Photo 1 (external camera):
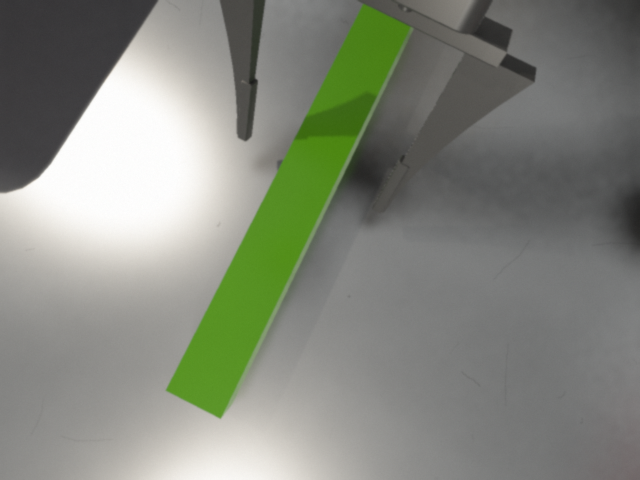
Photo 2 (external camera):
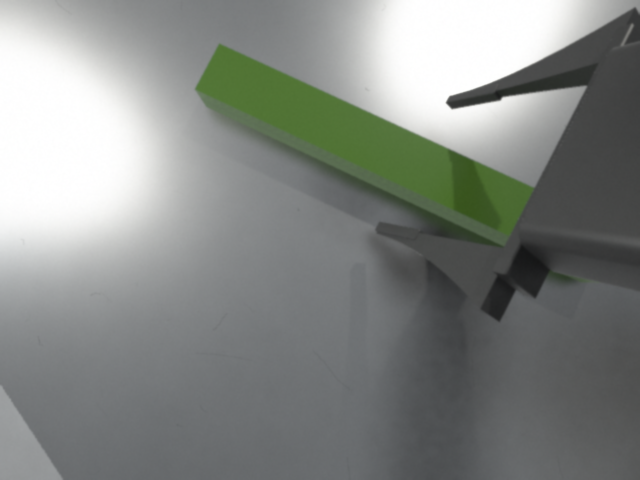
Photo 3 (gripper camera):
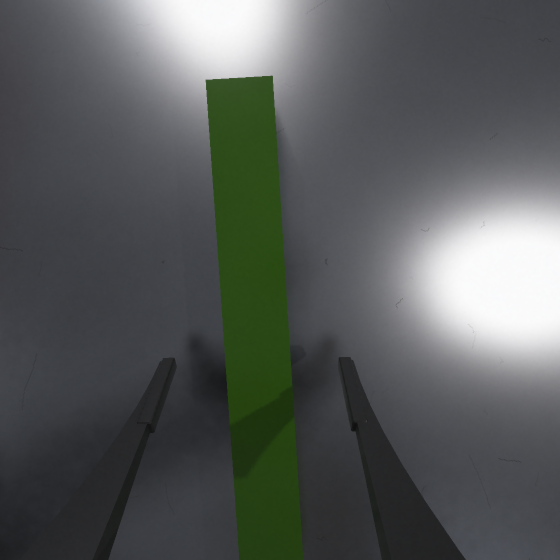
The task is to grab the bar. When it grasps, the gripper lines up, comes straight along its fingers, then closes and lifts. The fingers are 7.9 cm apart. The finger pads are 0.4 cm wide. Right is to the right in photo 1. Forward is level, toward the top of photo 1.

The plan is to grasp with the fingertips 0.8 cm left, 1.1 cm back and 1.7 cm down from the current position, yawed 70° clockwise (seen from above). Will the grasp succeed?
No.
